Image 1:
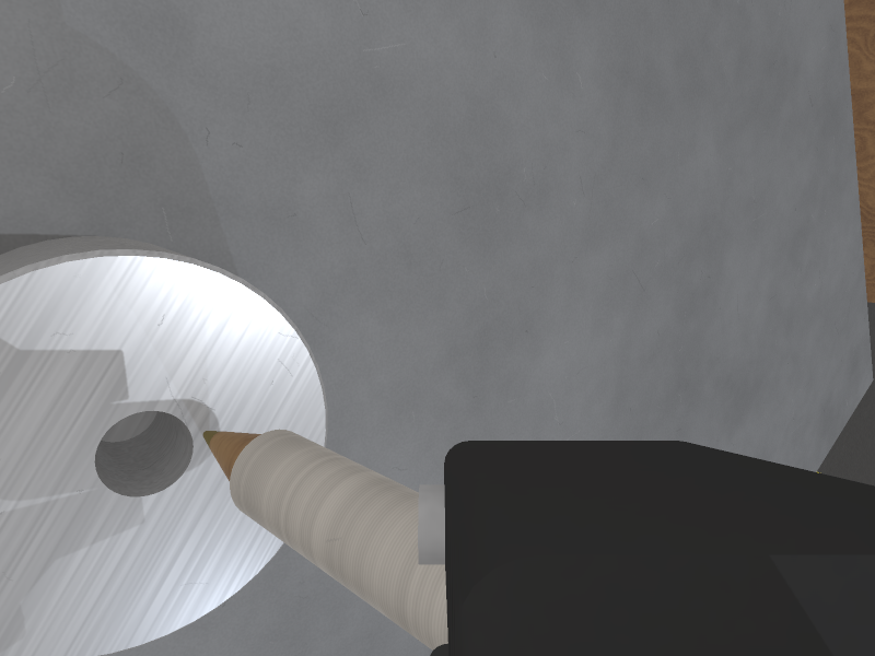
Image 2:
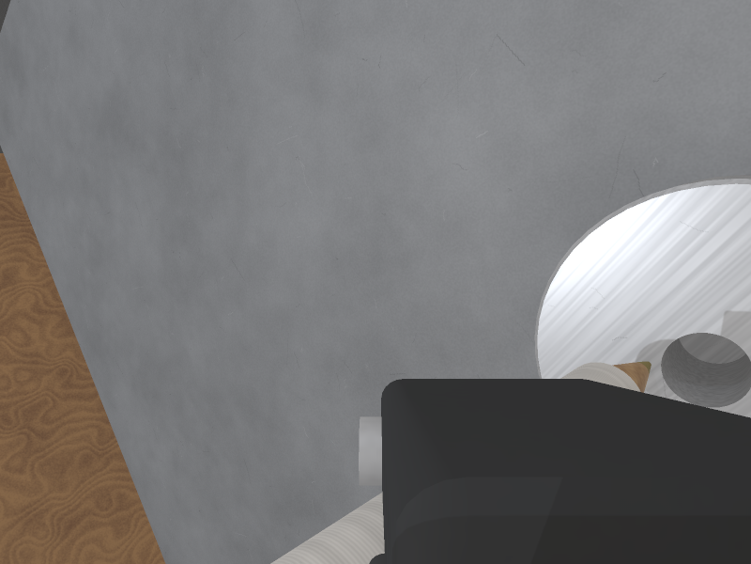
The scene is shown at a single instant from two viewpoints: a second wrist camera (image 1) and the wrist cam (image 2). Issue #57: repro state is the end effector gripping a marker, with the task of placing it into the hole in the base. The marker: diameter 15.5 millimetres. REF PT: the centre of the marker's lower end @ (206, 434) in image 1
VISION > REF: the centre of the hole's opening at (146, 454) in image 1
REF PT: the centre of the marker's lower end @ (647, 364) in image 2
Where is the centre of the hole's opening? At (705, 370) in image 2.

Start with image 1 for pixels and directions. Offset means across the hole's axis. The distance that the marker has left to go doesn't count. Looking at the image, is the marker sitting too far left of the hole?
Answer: No
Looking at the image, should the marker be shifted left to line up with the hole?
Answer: Yes
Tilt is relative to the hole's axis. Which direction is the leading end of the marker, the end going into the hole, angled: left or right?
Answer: left
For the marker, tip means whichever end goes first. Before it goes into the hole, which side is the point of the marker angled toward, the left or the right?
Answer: It's angled toward the left.
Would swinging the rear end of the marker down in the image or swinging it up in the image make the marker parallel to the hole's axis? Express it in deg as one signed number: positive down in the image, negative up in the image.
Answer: 0.8
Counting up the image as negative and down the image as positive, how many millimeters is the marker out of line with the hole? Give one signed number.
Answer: -1 mm
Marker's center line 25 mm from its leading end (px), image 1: (271, 473)
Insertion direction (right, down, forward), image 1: [-0.59, -0.18, 0.78]
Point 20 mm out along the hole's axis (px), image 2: (696, 404)
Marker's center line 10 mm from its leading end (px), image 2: (631, 377)
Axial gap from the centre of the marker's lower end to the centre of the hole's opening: 0 mm
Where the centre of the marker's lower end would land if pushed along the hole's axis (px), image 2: (647, 364)
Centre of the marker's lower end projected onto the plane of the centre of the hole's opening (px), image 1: (206, 433)
